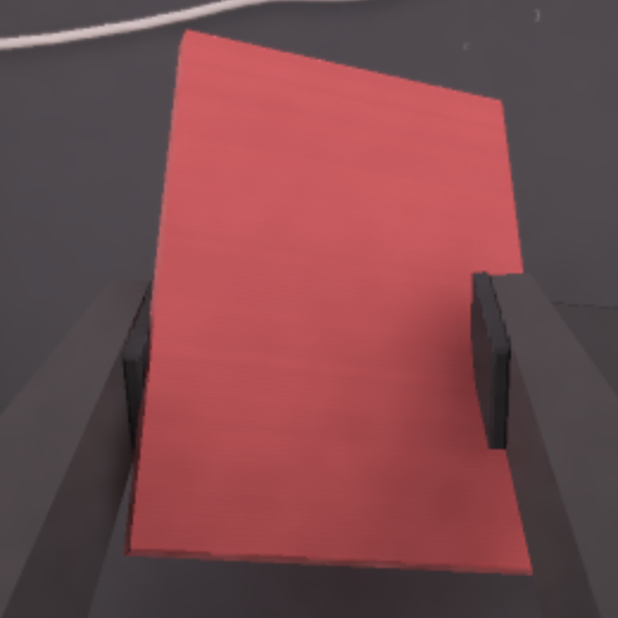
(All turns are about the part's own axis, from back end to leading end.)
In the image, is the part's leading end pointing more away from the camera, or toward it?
Away

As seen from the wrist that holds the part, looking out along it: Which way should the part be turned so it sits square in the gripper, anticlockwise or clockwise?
Anticlockwise
